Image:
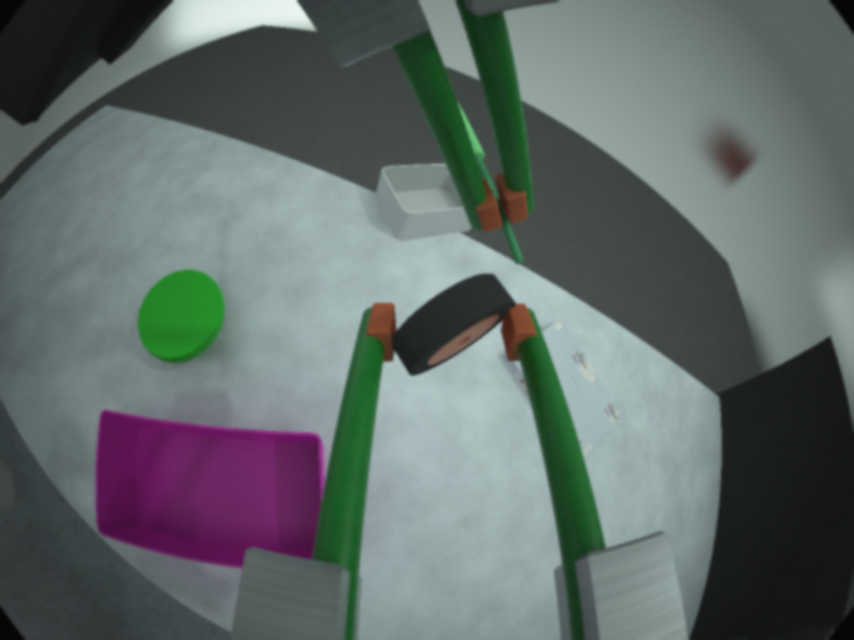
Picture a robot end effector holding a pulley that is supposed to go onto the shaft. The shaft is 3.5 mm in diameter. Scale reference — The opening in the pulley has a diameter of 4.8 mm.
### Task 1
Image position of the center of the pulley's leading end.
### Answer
(444,312)
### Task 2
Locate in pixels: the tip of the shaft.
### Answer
(519,263)
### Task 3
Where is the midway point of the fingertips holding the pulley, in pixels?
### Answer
(449,317)
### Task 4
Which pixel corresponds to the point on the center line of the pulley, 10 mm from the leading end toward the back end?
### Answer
(460,335)
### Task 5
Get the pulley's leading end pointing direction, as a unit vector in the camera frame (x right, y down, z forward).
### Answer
[-0.53, -0.80, 0.27]
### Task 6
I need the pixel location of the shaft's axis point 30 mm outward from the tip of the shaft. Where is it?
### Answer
(544,337)
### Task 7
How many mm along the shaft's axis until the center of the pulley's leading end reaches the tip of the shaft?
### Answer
13.7 mm
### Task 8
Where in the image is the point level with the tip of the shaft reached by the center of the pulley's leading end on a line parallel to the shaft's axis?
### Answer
(436,277)
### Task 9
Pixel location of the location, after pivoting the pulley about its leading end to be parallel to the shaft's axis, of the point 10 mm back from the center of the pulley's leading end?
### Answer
(451,339)
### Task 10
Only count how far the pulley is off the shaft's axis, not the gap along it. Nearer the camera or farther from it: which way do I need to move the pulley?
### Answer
Farther from it.
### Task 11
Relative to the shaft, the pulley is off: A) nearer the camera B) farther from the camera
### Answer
A
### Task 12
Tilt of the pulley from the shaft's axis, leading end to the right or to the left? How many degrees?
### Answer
20° left
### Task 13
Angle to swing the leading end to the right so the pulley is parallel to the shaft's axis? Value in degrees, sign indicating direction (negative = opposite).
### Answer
20
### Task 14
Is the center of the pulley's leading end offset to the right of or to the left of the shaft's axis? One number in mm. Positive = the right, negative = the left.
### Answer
-31.3
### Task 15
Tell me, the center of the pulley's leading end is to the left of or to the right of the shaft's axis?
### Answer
left
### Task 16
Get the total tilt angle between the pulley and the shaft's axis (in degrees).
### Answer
21
